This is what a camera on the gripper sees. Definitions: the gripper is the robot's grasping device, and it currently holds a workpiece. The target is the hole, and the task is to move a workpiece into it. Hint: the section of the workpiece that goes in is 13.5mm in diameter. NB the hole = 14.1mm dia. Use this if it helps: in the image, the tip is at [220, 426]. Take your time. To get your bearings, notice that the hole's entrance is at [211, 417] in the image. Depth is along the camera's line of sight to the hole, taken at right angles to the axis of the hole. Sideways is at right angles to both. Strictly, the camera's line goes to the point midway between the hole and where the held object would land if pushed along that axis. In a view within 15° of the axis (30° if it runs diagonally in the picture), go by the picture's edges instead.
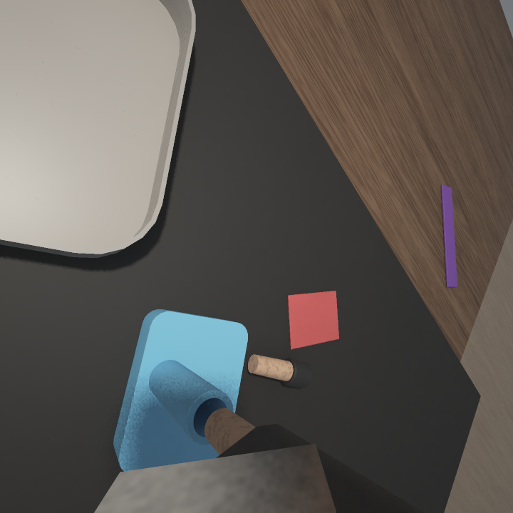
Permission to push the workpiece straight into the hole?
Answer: Yes. It's lined up and straight, so slide it straight in.
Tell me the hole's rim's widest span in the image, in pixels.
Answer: 42 px
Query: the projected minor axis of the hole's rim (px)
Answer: 31 px
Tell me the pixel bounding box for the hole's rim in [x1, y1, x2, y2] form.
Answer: [193, 398, 227, 437]
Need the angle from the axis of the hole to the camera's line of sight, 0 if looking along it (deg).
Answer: 32 deg
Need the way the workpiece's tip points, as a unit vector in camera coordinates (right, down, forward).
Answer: [-0.53, 0.08, 0.84]
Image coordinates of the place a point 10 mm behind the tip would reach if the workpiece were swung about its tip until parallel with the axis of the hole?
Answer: [233, 437]
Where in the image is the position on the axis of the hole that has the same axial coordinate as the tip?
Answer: [220, 426]
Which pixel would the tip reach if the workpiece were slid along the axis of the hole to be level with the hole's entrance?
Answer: [210, 417]
